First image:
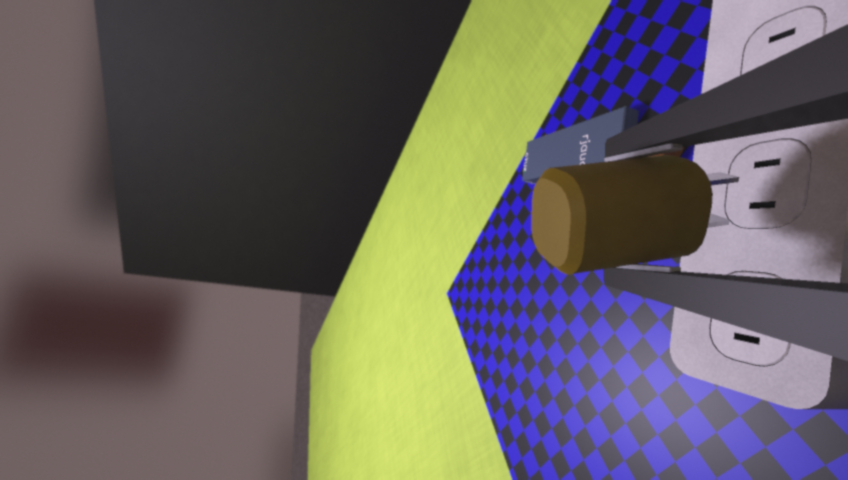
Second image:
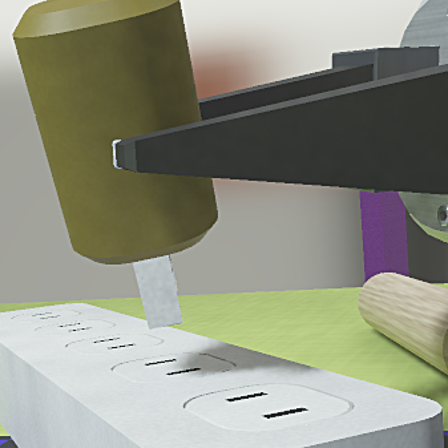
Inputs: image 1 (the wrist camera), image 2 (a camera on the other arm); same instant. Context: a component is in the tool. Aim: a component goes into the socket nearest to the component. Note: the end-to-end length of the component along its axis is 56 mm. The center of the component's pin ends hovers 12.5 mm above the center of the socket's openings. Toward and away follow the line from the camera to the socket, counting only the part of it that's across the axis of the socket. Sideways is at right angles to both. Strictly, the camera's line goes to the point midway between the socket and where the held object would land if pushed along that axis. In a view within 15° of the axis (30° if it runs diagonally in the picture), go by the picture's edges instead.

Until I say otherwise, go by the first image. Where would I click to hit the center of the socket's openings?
[764, 184]
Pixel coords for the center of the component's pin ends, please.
[725, 198]
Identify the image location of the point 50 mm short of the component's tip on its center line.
[568, 219]
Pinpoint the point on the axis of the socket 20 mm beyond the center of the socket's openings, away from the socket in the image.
[722, 168]
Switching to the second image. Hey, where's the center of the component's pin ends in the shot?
[164, 309]
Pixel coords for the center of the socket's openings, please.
[171, 366]
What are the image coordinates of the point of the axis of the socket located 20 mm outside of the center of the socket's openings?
[161, 267]
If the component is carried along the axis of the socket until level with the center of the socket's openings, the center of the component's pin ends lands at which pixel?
[170, 374]
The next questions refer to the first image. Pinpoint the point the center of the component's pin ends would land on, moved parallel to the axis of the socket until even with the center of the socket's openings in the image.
[751, 206]
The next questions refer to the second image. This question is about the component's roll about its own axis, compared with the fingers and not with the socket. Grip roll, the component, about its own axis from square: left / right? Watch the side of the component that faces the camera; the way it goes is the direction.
left
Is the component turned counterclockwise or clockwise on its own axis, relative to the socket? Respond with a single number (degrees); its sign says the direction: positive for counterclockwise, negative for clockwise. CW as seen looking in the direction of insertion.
-20
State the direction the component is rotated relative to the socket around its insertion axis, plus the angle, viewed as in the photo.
clockwise, 20°
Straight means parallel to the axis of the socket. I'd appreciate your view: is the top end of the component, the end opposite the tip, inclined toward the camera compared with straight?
Yes
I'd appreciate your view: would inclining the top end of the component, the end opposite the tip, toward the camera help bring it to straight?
No
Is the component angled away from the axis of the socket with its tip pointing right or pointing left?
right
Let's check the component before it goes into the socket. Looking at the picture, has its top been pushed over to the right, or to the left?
Left
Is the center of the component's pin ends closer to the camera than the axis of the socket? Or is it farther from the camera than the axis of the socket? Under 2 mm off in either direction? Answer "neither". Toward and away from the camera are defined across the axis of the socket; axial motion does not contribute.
closer
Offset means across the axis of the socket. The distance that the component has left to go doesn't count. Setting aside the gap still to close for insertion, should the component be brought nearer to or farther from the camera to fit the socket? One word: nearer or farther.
farther
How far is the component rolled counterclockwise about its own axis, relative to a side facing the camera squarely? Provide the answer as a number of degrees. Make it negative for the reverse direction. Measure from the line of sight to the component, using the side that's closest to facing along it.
-3
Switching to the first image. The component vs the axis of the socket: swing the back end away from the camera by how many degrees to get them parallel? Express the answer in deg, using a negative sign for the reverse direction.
-5
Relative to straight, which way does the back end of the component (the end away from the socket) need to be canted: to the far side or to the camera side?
Camera side
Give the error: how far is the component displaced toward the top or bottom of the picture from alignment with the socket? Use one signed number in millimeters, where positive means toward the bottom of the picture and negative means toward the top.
+7.2 mm
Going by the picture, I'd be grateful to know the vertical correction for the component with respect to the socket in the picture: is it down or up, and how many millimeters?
Up, 7.2 mm
